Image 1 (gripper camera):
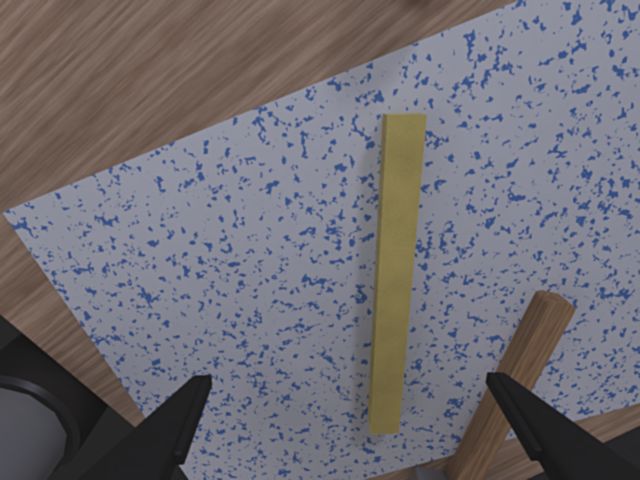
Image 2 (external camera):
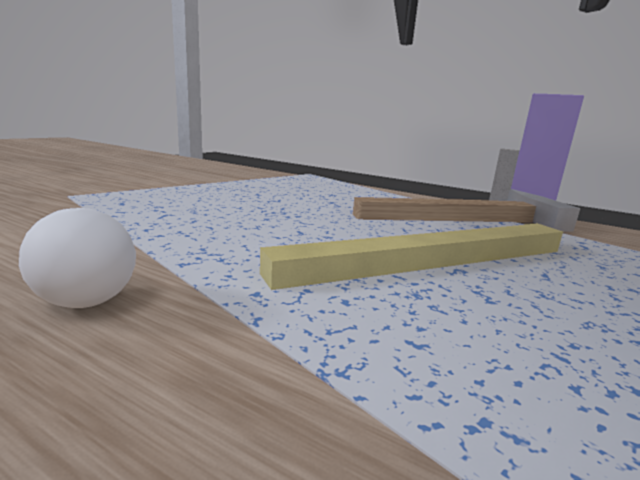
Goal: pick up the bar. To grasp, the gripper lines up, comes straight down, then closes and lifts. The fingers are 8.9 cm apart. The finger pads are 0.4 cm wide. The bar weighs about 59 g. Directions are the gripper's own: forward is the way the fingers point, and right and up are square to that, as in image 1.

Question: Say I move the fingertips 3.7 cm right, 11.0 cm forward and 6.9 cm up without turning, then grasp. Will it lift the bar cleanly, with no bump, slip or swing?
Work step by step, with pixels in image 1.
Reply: Open fingertips: [321, 129] and [489, 129]
Their height above the table: 1.0 cm
Way in: clear.
The fingers overlap it by 0.5 cm from their tips.
Width at the pads: 1.9 cm
Once gripped, the pads press on it head-on.
Weight: about 59 g
Center of mass: [391, 293], 9.9 cm horizontally from the middle of where it's gripped
The pads can hold that.
Answer: Yes.

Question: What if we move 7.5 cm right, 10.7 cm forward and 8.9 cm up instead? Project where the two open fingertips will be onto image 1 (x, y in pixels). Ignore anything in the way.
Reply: [396, 87] and [574, 86]

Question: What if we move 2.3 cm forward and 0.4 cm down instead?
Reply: [228, 344] and [459, 342]
